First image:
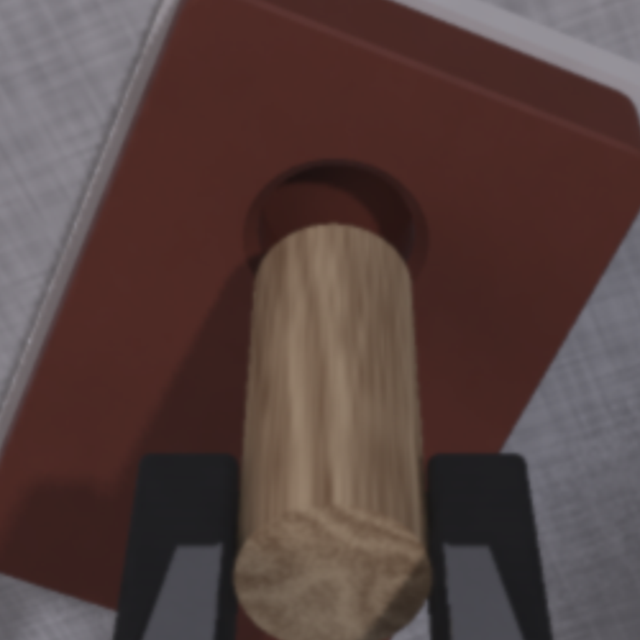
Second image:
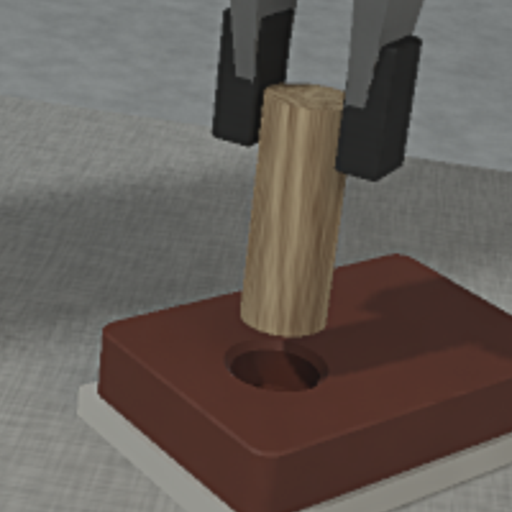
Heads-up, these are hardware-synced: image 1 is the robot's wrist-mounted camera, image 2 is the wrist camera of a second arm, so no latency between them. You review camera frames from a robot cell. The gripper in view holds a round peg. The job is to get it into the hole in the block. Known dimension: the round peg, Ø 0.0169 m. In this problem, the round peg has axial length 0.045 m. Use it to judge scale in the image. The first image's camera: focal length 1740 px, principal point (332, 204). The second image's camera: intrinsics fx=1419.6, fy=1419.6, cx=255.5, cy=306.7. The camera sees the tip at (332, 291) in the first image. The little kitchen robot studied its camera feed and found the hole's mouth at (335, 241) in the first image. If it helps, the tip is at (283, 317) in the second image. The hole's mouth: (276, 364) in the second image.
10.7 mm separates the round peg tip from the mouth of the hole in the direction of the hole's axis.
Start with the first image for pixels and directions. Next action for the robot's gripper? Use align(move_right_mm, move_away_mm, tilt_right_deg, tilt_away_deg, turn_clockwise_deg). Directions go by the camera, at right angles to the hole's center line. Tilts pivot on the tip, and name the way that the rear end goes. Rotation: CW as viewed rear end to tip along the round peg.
align(0.0, 0.0, -2, -1, 0)
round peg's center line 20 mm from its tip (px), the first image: (332, 404)
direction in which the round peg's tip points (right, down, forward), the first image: [0.00, -0.51, 0.86]
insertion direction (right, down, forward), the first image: [0.03, -0.49, 0.87]
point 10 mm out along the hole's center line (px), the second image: (282, 320)
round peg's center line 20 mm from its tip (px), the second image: (295, 222)
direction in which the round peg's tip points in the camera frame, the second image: [-0.10, 0.90, 0.42]
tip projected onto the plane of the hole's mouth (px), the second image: (276, 364)
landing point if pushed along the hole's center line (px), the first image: (335, 241)
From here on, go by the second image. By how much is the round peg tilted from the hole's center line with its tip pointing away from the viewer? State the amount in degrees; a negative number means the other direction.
-1.9
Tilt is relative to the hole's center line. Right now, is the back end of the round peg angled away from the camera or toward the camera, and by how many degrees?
Away from the camera, 1.9 degrees
